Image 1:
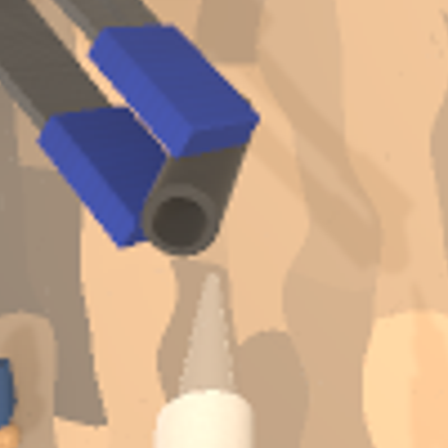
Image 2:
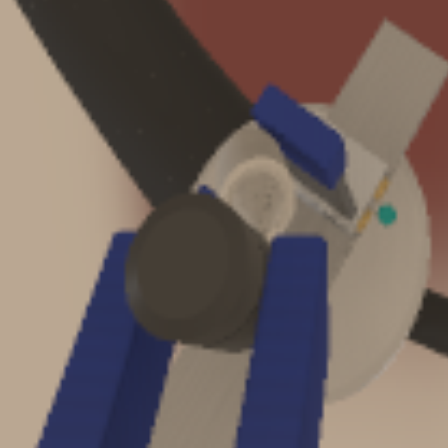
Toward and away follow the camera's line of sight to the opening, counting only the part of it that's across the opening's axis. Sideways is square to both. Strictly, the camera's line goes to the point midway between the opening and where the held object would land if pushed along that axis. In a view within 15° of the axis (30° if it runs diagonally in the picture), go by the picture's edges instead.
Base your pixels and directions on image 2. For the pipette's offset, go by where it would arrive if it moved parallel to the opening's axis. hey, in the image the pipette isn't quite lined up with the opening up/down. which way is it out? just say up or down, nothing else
up
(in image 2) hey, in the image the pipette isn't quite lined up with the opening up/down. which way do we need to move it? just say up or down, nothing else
down
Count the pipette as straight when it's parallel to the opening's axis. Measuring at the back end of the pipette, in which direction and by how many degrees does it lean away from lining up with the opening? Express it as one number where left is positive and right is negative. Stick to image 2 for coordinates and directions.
+12°
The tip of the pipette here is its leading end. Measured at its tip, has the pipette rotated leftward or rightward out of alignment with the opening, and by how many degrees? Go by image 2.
Rightward, 12°
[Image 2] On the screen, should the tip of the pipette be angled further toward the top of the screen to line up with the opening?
Yes
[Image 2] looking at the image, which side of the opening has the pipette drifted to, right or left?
right
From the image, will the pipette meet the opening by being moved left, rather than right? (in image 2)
Yes
